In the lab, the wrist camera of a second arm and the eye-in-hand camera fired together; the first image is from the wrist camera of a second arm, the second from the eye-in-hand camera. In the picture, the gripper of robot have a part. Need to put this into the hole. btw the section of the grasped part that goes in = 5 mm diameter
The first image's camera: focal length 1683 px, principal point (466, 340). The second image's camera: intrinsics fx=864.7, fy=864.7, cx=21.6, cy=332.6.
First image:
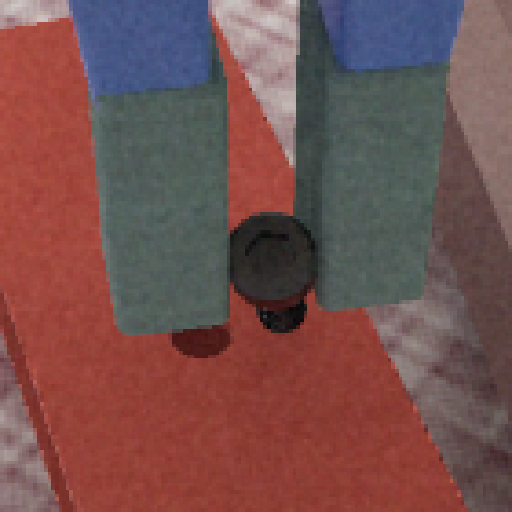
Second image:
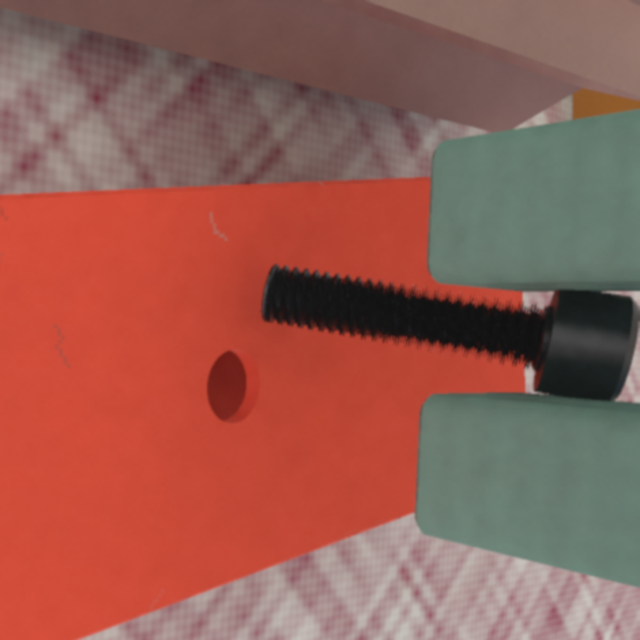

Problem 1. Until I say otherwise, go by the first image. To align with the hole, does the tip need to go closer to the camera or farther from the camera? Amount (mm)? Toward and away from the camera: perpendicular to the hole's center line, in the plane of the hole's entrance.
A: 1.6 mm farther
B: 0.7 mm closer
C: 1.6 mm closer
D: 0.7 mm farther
B
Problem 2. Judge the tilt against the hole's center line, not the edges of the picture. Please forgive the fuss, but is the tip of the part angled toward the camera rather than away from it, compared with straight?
No
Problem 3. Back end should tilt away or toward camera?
away
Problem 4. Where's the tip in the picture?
(282, 310)
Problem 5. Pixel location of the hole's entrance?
(201, 334)
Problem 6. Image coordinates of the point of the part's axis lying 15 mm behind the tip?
(275, 278)
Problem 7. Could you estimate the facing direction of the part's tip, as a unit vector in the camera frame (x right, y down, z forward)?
[-0.07, 0.17, 0.98]
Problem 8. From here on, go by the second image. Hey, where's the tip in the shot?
(268, 292)
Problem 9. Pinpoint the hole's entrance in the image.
(233, 386)
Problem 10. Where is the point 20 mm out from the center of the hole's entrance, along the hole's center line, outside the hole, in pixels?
(463, 412)
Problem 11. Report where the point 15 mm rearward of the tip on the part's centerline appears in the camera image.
(472, 326)
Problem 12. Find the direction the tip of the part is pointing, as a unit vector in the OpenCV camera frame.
[-0.88, -0.19, 0.44]
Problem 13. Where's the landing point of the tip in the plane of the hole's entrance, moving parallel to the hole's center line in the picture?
(243, 292)
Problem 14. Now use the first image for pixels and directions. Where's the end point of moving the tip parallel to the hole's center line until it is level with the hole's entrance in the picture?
(281, 329)
